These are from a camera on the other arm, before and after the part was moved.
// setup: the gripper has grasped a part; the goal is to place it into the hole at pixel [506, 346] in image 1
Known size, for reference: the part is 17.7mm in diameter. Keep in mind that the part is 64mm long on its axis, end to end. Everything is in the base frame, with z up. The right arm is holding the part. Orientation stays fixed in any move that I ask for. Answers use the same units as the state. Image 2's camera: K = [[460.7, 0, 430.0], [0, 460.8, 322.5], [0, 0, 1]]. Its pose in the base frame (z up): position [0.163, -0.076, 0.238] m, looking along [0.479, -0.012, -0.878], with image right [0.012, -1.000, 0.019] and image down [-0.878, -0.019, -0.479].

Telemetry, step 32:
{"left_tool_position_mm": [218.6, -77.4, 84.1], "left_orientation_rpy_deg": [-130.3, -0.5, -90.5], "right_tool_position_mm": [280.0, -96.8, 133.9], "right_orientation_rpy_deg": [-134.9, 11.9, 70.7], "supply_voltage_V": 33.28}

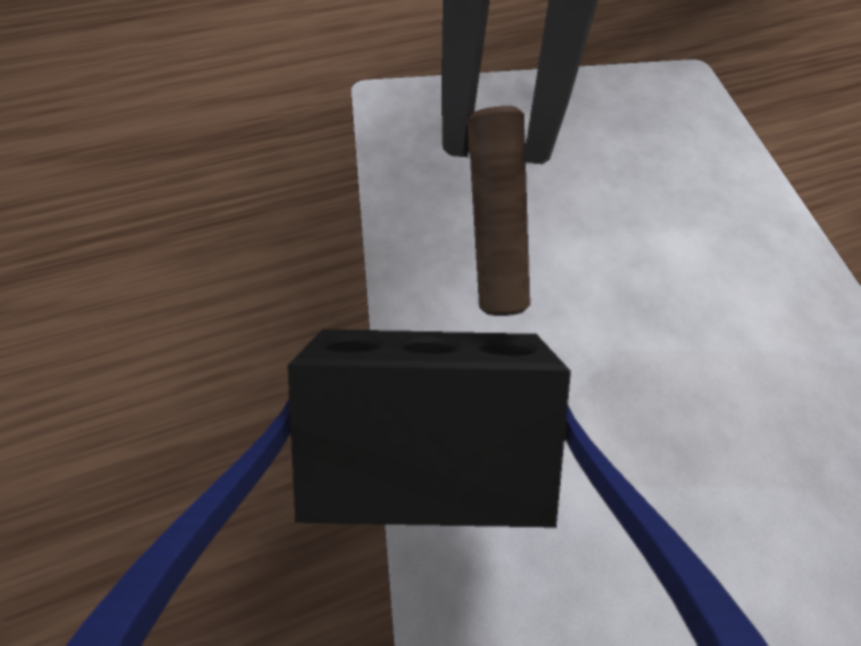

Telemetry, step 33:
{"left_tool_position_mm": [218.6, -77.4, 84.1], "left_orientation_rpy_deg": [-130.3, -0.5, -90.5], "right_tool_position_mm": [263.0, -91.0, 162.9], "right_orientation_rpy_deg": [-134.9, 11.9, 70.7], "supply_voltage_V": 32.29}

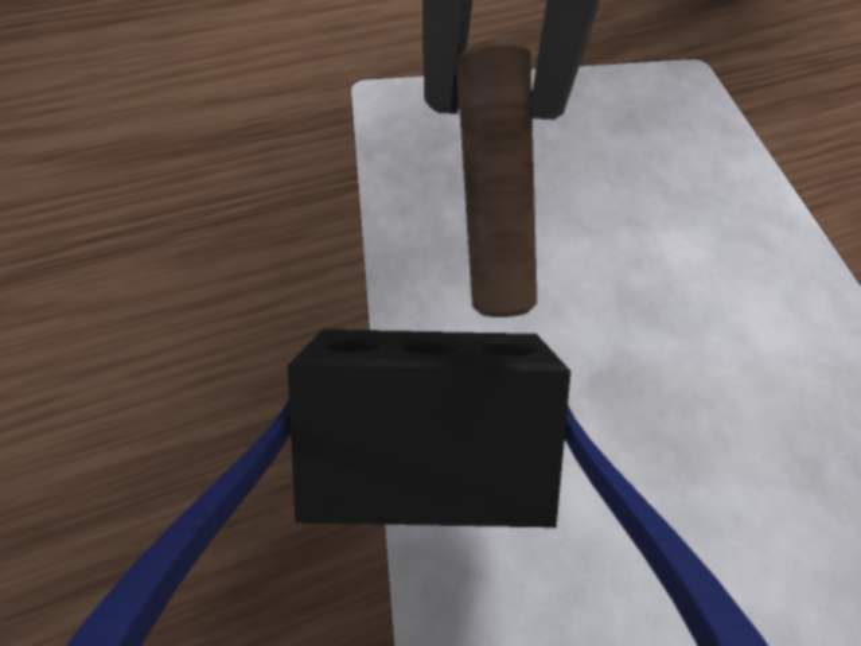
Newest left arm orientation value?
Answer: [-130.3, -0.5, -90.5]
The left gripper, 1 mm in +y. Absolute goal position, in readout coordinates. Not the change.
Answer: [218.6, -76.4, 84.1]
